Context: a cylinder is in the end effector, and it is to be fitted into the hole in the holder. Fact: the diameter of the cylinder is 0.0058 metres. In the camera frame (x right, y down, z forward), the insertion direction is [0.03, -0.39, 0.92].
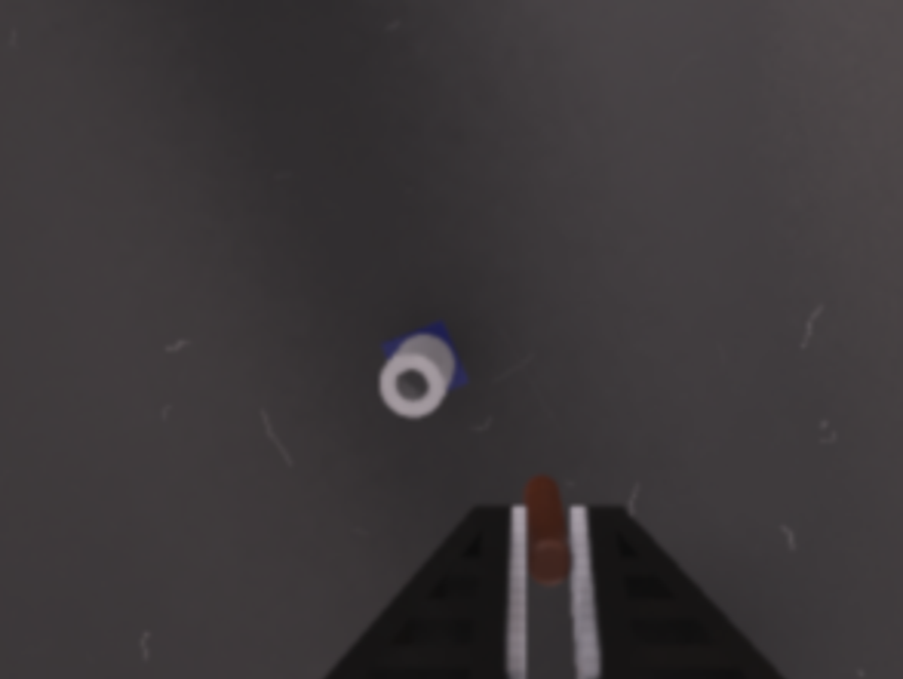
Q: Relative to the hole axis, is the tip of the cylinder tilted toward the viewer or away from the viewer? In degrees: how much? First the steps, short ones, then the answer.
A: If it were straight, the cylinder would be seen about 21° from end-on
It's seen about 12° from end-on
Its tail end leans 21 - 12 = 9° toward the viewer, so its tip points away from the viewer
So: away, 9°
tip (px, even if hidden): [541, 491]
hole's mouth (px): [411, 385]
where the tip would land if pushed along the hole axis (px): [547, 406]
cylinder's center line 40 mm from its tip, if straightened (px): [534, 603]
